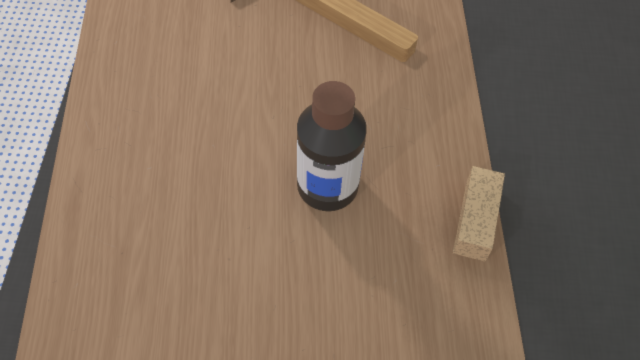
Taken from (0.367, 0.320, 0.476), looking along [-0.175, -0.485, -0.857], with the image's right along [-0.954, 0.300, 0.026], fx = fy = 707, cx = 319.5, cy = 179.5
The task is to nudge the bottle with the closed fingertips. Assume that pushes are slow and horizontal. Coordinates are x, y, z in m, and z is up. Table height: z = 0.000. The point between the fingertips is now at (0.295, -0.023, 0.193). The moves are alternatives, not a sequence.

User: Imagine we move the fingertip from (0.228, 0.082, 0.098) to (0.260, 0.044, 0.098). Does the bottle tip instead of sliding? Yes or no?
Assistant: Yes

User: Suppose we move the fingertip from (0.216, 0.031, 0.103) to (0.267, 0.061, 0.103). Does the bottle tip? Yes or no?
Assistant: Yes
